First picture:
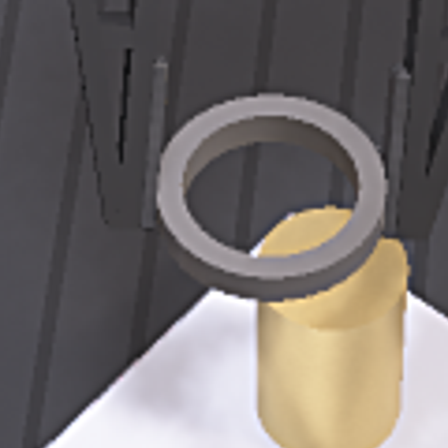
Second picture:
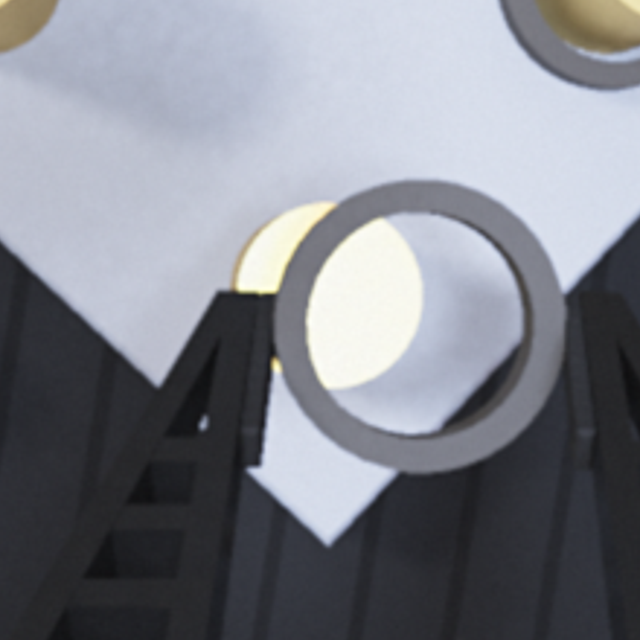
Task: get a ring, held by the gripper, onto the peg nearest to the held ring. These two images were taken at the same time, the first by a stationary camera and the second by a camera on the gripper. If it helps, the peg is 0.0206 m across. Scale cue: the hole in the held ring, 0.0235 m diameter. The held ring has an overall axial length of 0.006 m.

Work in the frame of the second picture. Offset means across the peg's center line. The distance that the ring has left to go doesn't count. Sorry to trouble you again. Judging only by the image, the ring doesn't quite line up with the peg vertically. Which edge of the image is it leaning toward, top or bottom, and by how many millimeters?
Bottom, 2.7 mm

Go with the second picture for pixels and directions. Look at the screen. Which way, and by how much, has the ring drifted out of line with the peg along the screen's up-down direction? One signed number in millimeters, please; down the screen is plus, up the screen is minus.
+2.7 mm

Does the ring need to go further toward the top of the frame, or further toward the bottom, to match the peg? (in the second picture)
Further toward the top

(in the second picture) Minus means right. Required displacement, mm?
8.1 mm

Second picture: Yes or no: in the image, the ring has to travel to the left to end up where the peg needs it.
Yes
